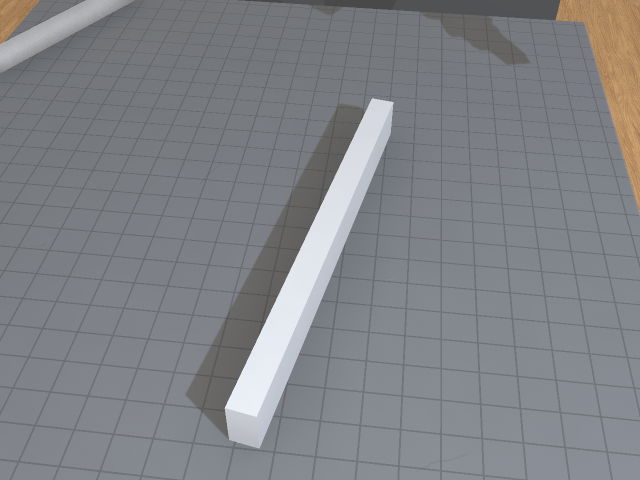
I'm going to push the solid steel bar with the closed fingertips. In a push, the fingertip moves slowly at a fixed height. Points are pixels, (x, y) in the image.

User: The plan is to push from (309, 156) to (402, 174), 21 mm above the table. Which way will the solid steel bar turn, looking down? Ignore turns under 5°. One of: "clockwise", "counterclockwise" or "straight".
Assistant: clockwise
